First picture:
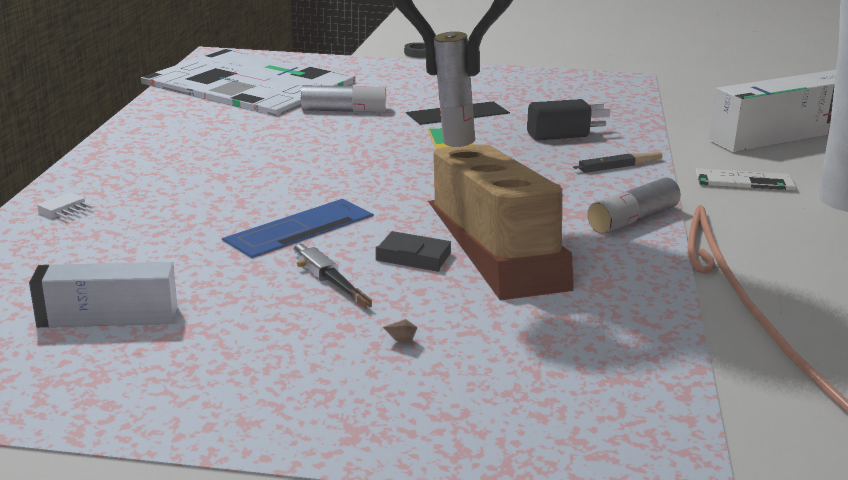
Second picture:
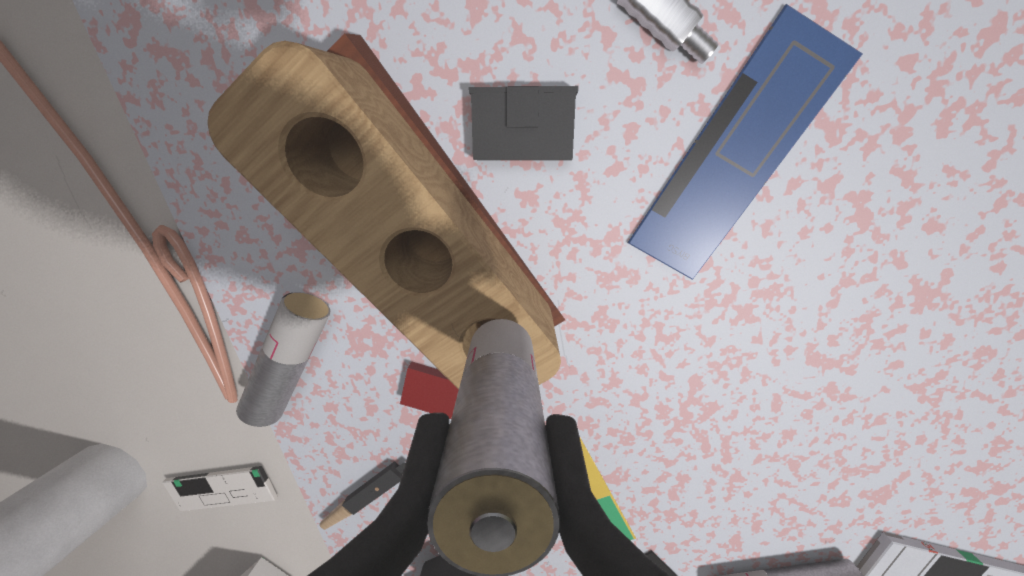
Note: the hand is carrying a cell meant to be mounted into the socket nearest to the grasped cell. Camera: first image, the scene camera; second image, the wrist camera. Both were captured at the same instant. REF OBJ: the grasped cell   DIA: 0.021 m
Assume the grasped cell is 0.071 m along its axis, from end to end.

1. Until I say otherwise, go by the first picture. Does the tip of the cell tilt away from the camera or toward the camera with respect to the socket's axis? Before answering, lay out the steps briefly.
If it were straight, the cell would be seen about 78° from end-on
It's seen about 67° from end-on
Its rear end leans 78 - 67 = 11° toward the camera, so its tip points away from the camera
Final answer: Away

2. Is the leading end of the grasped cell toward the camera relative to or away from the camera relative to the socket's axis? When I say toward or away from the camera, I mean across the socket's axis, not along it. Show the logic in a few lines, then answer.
The first picture: tip at x=459, y=140, socket at x=467, y=153
The second picture: tip at x=501, y=348, socket at x=492, y=347
Let g be the gap along the axis, d the offset away from the first picture's camera, and s the offset to the right in the first picture
s ≈ -5.2 mm
In the first picture it looks 8.3 mm out along the axis: 0.98 g + 0.22 d = 8.3
In the second picture it looks 0.2 mm out along the axis: 0.57 g + 0.76 d + 0.31 s = 0.2
Solving: g = 9.5 mm, d = -4.8 mm
Final answer: Toward

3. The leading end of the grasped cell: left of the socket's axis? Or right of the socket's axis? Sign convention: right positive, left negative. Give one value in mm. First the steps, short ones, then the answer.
Tip at x=459, y=140, socket at x=467, y=153
Gap along the axis ≈ 9.6 mm
Pushed straight in, it lands at x=459, y=155
Its miss has a component of 8.0 px left
Scale that way ≈ 1.53 px/mm
Offset = 8.0 / 1.53 = 5.2 mm
Final answer: -5.2
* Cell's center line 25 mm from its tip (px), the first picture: x=456, y=104
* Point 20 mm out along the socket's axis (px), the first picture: x=467, y=123
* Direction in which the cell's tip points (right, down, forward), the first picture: [0.09, 0.87, 0.48]
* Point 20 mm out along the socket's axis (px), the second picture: x=490, y=383
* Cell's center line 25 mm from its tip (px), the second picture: x=499, y=384
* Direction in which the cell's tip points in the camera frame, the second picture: [-0.01, -0.24, 0.97]
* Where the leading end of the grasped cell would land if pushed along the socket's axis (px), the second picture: x=501, y=332

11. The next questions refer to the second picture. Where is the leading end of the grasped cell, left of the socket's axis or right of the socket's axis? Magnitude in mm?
3.1 mm right
